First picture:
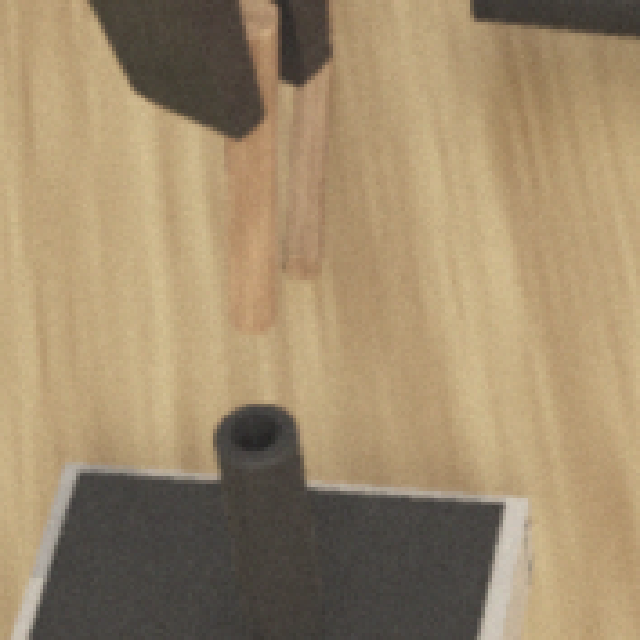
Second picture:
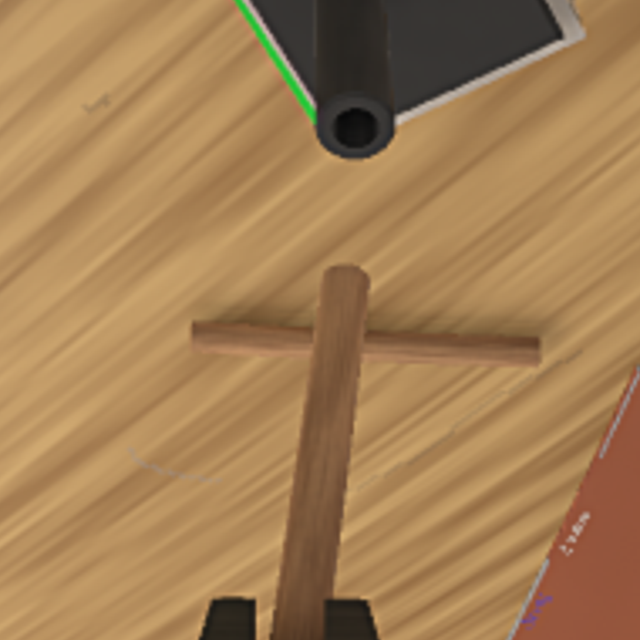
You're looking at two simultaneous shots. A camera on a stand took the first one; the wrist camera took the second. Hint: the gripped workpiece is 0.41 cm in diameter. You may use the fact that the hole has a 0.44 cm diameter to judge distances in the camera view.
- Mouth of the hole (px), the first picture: x=255, y=432
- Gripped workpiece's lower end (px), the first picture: x=252, y=314
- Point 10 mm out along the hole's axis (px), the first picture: x=243, y=356
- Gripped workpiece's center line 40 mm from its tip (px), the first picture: x=250, y=54
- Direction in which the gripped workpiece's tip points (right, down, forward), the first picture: [-0.15, 0.52, 0.84]
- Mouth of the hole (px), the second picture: x=355, y=128
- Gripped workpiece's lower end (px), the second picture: x=346, y=278
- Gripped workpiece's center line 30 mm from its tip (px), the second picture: x=304, y=593
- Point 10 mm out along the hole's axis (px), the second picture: x=358, y=190
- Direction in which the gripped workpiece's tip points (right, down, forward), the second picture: [0.13, -0.63, 0.77]
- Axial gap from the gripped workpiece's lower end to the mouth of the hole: 18.4 mm
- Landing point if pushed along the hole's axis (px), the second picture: x=342, y=156
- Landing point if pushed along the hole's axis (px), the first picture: x=274, y=456
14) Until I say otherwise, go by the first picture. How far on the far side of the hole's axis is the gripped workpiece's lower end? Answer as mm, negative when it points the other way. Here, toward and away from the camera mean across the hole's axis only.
-3.1
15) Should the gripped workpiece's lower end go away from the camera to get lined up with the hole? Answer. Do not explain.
Yes
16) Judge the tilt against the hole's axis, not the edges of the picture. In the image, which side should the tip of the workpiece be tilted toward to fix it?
Right
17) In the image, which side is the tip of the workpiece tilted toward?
Left
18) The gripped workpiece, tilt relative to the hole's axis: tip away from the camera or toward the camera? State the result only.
Away
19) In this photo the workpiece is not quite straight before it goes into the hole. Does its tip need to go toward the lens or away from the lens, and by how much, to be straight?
Toward the lens, 14°
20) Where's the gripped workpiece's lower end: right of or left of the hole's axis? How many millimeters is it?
Right, 1.3 mm
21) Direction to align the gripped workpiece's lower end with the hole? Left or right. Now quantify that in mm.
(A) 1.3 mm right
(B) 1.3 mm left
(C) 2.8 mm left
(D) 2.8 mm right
B
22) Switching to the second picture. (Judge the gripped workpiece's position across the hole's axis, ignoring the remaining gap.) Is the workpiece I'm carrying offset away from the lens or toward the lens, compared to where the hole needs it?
It's offset away from the lens.
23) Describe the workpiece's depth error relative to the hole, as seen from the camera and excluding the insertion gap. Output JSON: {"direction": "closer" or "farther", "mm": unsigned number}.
{"direction": "farther", "mm": 3.0}
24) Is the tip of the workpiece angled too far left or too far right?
Too far right
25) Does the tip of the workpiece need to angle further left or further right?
Further left
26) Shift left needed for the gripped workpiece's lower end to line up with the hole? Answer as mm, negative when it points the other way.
-1.3
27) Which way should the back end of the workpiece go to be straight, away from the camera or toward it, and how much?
Toward the camera, 13 degrees.
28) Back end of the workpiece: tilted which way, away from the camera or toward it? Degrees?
Away from the camera, 13°
